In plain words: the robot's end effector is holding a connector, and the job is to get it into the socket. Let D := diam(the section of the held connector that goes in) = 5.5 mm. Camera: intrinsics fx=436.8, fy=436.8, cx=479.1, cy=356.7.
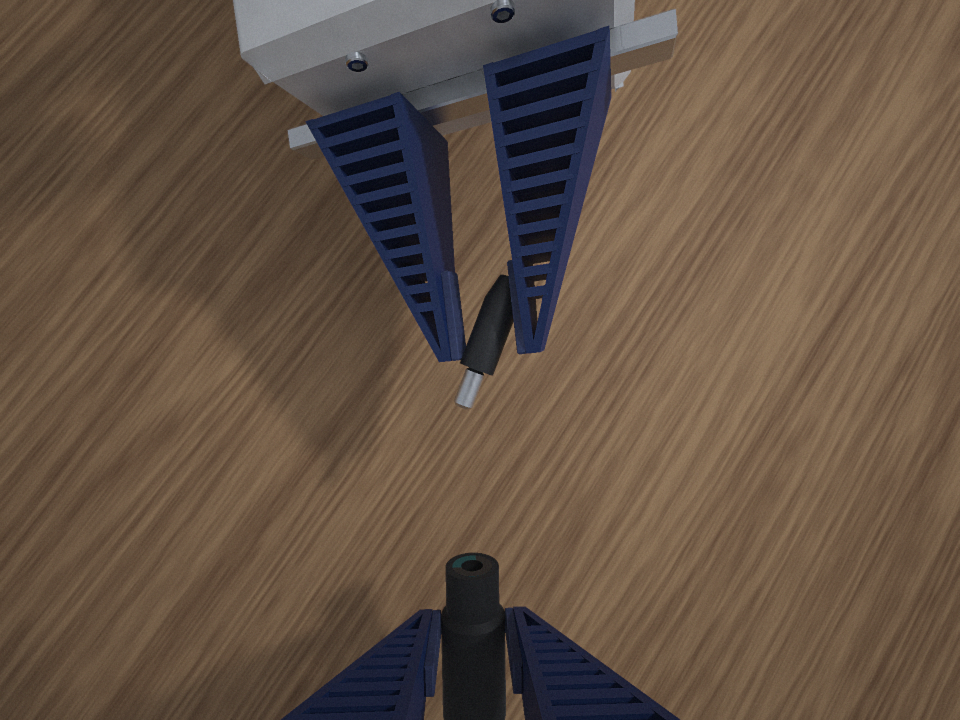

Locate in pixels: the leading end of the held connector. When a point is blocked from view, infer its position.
(461, 407)
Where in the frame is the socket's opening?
(472, 565)
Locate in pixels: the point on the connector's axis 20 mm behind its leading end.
(488, 338)
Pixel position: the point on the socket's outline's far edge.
(472, 560)
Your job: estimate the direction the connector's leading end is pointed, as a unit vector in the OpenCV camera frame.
[-0.36, 0.93, 0.00]
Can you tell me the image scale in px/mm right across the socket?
3.6
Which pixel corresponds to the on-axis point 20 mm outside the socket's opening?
(471, 494)
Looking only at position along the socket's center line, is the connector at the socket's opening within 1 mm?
No
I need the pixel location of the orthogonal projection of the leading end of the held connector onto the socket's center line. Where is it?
(469, 406)
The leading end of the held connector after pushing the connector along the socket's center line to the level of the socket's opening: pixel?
(464, 566)
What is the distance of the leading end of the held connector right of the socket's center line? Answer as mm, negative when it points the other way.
-2.1
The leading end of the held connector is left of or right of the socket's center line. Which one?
Left
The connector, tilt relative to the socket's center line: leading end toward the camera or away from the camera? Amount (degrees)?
1.8° toward
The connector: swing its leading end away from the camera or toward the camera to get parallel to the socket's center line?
Away
